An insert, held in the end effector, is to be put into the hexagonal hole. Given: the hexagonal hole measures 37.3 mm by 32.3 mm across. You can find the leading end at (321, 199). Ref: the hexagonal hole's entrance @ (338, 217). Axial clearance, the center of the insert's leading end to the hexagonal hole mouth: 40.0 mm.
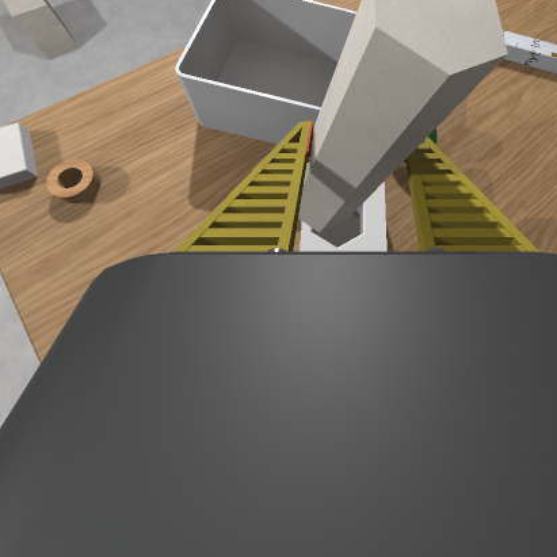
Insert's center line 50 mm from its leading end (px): (343, 163)
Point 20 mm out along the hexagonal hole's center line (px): (339, 207)
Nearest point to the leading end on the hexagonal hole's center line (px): (340, 196)
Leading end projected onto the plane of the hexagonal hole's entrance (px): (321, 219)
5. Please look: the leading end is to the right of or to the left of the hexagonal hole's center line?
Left
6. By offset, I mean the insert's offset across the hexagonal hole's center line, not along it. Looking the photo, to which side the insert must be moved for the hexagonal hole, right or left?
Right
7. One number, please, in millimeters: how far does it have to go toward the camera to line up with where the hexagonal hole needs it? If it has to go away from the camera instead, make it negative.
-1.8 mm
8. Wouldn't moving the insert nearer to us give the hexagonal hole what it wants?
No
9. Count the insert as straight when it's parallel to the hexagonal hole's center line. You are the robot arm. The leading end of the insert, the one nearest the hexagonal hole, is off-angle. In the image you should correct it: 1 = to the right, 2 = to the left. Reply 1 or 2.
1
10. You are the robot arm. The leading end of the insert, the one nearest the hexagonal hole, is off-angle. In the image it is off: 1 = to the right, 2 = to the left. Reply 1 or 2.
2
